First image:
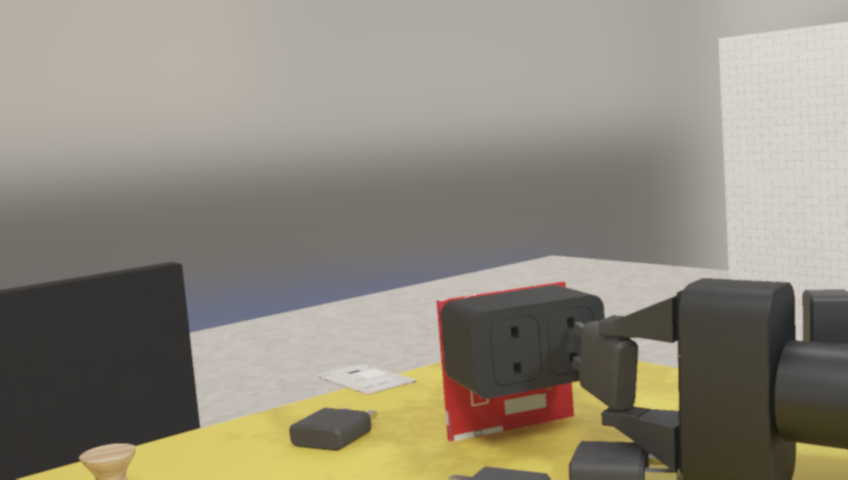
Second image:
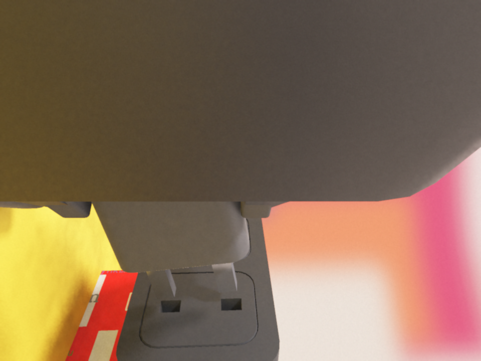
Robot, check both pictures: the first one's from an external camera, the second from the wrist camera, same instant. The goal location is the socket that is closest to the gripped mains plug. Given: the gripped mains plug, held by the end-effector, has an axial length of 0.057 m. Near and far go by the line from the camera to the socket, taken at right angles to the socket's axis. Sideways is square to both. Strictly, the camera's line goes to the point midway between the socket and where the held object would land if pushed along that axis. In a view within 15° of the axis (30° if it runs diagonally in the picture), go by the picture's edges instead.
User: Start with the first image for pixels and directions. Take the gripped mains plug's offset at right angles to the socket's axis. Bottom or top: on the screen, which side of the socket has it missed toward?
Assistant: bottom

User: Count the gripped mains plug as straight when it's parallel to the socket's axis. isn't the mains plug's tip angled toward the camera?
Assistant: yes

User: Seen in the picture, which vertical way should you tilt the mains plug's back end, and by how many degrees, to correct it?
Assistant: Up, 7°

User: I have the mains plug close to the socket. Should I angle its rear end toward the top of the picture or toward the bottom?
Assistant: Top

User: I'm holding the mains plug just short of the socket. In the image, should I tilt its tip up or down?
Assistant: Down

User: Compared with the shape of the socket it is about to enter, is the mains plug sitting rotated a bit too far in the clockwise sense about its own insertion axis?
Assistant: Yes

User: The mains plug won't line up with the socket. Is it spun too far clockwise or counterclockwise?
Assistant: It's spun 2° too far clockwise.
